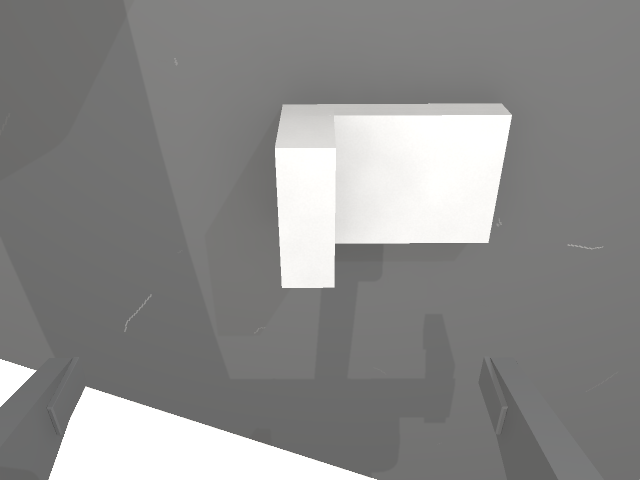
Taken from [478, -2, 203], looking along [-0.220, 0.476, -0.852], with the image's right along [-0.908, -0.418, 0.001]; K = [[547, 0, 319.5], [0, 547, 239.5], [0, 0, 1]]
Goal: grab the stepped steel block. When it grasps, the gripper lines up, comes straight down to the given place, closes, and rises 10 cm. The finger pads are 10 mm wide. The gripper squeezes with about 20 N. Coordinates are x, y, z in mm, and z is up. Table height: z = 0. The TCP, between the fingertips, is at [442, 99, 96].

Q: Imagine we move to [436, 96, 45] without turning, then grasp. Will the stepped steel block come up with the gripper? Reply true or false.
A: false

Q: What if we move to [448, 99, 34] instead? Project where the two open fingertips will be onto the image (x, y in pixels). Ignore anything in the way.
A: [131, 239] and [424, 239]

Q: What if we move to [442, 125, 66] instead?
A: [100, 355] and [415, 355]

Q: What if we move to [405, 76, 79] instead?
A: [252, 312] and [617, 312]
